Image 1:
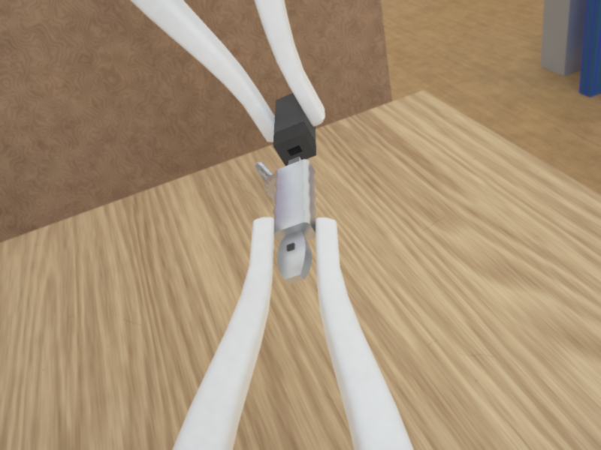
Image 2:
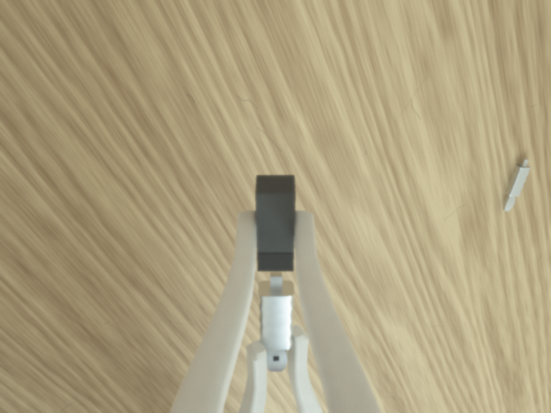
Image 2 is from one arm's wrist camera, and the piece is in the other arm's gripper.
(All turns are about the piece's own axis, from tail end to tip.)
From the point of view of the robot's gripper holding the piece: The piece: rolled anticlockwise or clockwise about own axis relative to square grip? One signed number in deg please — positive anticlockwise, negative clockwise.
26.0
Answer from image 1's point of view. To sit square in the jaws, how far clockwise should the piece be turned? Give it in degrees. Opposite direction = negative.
26.0
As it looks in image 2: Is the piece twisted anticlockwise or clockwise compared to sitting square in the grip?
Clockwise
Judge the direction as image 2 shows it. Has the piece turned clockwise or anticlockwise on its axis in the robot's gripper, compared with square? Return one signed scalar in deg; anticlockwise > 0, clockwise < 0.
-26.0
